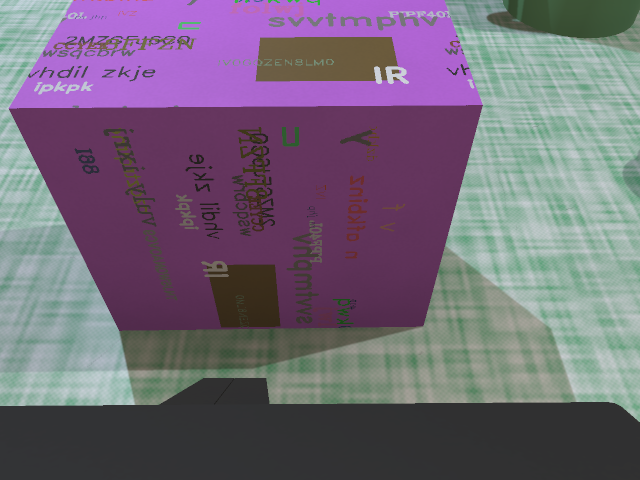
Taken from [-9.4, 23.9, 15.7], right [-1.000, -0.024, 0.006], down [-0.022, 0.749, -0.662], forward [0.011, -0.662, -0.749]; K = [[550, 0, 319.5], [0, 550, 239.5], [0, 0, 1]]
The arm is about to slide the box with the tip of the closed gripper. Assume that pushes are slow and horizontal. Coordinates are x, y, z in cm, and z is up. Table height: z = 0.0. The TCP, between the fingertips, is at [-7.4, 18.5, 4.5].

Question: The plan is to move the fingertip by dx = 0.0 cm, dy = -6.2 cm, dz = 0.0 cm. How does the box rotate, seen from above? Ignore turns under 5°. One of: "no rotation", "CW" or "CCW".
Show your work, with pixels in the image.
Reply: The push goes from [235, 391] to [261, 195].
In the image, it goes mostly up.
The center of mass is at [266, 176].
The push's line passes through the center of mass.
Pushing up, through the center of mass, slides it with almost no turn.
Answer: no rotation

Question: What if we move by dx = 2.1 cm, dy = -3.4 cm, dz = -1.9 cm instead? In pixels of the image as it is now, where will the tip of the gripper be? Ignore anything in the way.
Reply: [185, 309]

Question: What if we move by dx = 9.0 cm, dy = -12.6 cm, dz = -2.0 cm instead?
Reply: [54, 114]

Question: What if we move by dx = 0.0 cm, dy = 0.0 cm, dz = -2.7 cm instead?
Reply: [247, 440]

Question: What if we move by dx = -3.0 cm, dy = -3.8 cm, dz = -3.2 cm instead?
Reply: [358, 328]
